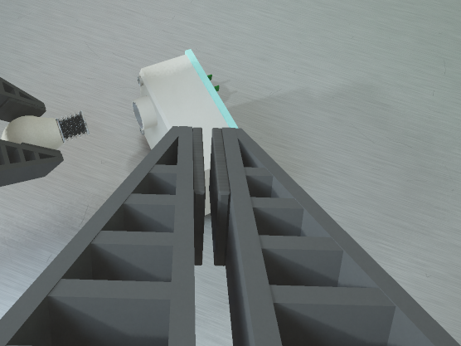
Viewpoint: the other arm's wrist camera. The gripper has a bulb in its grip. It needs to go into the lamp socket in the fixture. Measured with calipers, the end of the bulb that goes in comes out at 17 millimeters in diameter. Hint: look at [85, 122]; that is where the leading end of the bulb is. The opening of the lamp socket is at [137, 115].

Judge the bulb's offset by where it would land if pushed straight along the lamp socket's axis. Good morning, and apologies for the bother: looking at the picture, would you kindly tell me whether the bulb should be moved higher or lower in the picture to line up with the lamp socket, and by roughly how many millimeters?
Lower, by 6.7 mm

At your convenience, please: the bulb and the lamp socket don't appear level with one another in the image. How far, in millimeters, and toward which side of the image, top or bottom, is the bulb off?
Toward the top, 6.7 mm

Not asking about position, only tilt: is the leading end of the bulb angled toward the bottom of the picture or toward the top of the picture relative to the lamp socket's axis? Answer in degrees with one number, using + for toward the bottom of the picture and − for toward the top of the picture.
0

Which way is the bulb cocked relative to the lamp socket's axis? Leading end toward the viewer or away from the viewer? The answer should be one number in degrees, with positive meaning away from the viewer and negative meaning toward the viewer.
-2

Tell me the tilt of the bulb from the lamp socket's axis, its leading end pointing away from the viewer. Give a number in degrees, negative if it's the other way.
-2

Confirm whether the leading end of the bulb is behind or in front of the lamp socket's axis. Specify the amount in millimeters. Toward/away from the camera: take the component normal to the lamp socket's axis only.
Unclear from this view: somewhere between 6.0 mm in front and 10.0 mm behind. A closer look or another angle would help.
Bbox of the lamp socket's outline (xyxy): [132, 102, 142, 128]
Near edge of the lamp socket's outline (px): [140, 114]
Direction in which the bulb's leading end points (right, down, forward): [0.92, -0.31, 0.25]
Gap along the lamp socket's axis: 33.5 mm
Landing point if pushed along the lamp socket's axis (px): [134, 105]
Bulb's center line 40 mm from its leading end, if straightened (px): [22, 143]
